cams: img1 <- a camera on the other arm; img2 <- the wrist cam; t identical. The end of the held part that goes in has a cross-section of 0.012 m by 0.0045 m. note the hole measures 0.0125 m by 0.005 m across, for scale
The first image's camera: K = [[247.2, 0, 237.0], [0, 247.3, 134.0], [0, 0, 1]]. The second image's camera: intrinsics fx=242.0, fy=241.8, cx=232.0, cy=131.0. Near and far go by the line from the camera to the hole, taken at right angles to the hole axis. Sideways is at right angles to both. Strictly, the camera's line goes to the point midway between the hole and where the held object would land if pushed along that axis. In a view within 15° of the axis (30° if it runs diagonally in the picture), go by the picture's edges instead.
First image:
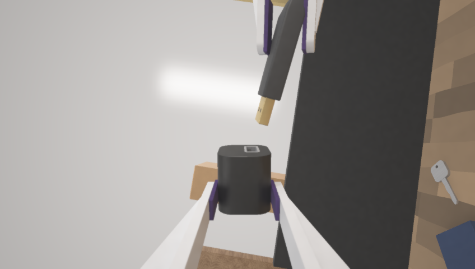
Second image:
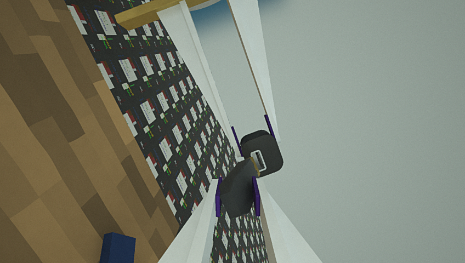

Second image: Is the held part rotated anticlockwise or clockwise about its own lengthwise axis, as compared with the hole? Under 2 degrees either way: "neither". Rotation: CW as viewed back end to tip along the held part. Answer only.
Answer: Anticlockwise
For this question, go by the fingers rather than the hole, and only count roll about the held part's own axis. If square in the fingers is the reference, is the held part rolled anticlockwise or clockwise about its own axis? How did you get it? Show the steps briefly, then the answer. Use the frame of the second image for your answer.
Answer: Across its tip, its midline runs from [249, 157] to [257, 175]
Square in the fingers, that would run from [253, 156] to [253, 175]
So it's rolled about 24° anticlockwise
Answer: Anticlockwise
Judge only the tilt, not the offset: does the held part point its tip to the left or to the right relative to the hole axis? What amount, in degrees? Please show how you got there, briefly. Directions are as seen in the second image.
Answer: Tip at [253, 166]
50 mm back along its center line: [232, 201]
If it were straight, that would be at [264, 199]
The difference has a component of 30.8 px to the left
At about 2.39 px/mm, that's 30.8 / 2.39 = 12.9 mm
Its back end leans asin(12.9 / 50) = 15° that way, so its tip points to the right
Answer: Right, 15 degrees
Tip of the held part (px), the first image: [261, 122]
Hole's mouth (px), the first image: [251, 149]
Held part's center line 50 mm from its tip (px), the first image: [292, 10]
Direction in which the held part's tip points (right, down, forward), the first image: [-0.25, 0.95, 0.20]
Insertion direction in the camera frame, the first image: [0.01, 0.99, 0.14]
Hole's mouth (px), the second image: [258, 161]
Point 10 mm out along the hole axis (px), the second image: [260, 165]
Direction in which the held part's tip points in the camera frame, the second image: [0.26, -0.16, 0.95]
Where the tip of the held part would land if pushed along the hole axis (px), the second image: [251, 161]
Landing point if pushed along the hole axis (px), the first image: [261, 149]
